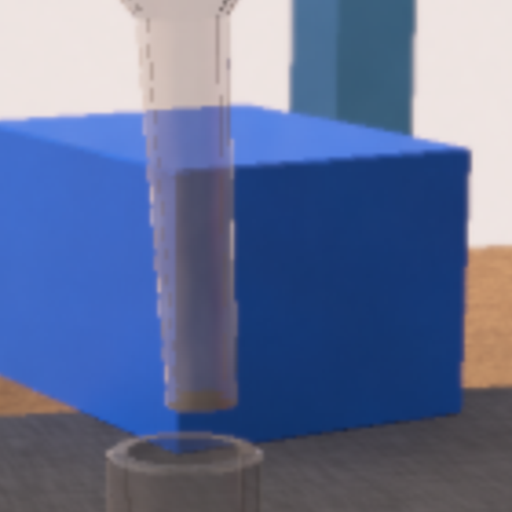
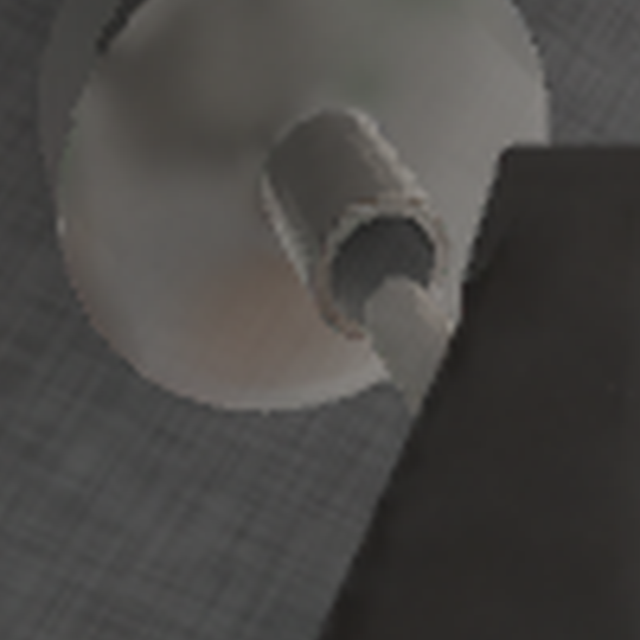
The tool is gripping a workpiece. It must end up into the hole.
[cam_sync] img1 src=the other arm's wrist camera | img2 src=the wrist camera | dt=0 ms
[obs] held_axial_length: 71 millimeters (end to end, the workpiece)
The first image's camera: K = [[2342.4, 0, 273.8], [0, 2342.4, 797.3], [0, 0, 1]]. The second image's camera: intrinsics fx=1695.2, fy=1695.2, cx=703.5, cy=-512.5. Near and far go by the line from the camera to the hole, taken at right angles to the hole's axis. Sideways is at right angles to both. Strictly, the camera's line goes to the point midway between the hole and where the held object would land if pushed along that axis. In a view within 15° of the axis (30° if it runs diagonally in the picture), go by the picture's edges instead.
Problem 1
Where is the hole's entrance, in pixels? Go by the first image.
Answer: [184, 450]
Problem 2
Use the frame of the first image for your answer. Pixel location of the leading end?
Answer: [202, 404]
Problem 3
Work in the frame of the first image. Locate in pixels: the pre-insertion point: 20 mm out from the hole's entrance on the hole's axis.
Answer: [182, 207]
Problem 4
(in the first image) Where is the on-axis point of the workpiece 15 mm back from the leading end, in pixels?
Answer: [192, 222]
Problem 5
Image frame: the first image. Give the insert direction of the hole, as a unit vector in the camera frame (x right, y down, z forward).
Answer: [-0.01, 0.92, 0.39]
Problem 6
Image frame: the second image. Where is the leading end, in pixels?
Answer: [393, 311]
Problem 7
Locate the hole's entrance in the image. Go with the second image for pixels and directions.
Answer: [382, 268]
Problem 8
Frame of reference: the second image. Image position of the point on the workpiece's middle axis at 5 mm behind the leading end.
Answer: [411, 336]
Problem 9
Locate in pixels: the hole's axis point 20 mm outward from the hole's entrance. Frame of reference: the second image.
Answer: [446, 374]
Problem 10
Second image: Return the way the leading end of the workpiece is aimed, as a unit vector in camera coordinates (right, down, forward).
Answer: [-0.48, 0.00, 0.88]
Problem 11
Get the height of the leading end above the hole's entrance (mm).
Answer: 3.5 mm
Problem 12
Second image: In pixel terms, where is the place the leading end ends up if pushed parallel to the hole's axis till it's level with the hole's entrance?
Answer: [383, 294]
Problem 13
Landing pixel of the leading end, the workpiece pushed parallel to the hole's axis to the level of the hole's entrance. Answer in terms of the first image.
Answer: [202, 445]
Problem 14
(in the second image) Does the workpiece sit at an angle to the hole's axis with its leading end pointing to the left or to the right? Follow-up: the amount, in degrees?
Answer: Left, 3°
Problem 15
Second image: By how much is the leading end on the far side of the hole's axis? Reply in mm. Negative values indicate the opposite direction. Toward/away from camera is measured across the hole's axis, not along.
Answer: 2.1
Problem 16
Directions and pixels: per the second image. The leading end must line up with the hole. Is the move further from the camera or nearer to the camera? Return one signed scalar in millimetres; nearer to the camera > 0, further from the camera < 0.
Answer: 2.1
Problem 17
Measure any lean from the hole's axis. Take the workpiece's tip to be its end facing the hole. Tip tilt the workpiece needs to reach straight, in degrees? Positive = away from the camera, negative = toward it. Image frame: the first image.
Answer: +2°
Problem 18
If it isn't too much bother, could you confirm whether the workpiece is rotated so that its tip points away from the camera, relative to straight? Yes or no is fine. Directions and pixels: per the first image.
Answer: No
